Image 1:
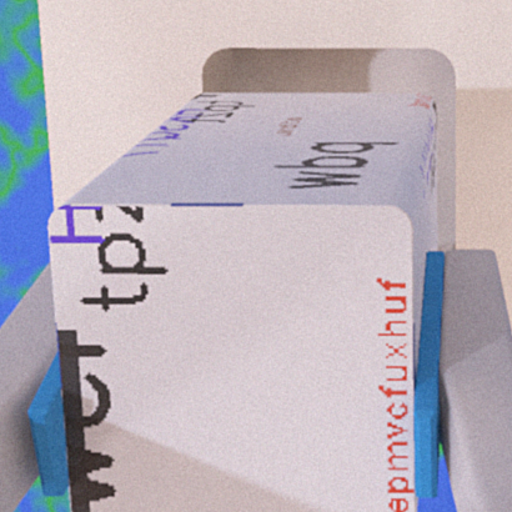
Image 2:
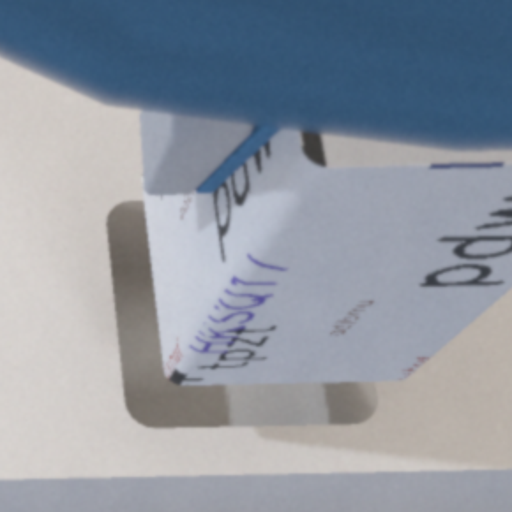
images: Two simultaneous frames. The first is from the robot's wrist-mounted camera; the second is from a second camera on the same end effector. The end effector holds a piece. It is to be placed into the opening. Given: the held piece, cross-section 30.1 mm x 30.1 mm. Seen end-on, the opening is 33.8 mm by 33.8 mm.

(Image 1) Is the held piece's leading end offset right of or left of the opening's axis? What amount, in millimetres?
left, 0.1 mm

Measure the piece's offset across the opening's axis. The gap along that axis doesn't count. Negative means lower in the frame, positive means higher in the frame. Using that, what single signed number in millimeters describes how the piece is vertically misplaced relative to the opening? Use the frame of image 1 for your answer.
-1.4 mm

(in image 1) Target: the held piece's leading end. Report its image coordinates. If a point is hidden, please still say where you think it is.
[316, 212]

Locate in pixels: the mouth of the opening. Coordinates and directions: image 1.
[331, 172]

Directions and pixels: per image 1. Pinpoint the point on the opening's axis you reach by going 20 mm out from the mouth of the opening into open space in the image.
[313, 208]

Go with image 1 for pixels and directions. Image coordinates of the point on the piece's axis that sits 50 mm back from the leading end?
[249, 352]

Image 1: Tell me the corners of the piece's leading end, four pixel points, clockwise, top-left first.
[189, 92], [436, 93], [437, 328], [201, 327]

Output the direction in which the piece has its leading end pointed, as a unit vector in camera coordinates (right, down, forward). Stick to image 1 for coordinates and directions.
[0.01, -0.25, 0.97]

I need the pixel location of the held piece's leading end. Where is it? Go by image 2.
[272, 269]

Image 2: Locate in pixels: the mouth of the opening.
[237, 308]

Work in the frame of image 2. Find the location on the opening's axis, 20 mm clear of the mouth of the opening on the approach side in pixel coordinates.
[279, 248]

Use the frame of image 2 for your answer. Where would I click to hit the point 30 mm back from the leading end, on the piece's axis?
[351, 155]

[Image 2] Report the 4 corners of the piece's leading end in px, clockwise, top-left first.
[139, 166], [370, 161], [414, 381], [165, 386]

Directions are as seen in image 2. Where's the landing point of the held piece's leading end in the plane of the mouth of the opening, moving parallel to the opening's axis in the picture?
[238, 317]

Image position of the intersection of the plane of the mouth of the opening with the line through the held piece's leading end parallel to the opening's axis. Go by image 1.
[330, 182]
